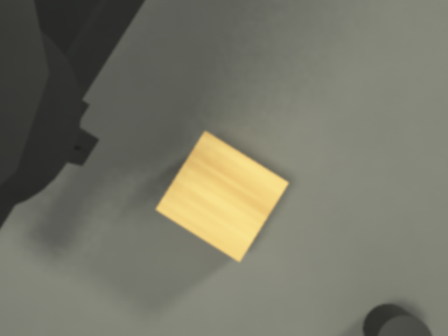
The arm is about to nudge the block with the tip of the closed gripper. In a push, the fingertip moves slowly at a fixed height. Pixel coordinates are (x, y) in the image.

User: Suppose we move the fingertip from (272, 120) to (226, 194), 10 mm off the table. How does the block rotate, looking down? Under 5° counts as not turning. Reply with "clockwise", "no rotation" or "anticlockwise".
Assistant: no rotation
